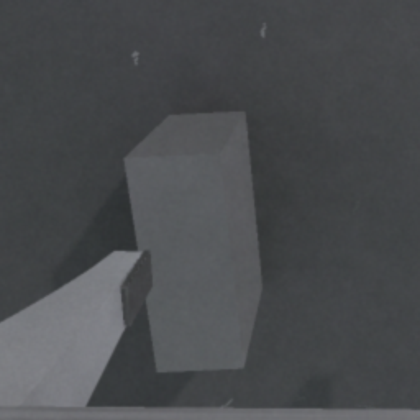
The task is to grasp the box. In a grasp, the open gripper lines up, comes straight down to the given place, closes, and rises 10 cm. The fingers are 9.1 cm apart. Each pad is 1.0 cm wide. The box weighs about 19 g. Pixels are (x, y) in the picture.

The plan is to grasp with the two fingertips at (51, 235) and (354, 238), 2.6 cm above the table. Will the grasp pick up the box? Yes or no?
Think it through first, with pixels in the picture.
Way in: clear.
The fingers overlap it by 2.1 cm from their tips.
Width at the pads: 2.5 cm
Once gripped, the pads press on it head-on.
Weight: about 19 g
Center of mass: (204, 233), 0.1 cm horizontally from the middle of where it's gripped
The pads can hold that.
Answer: Yes
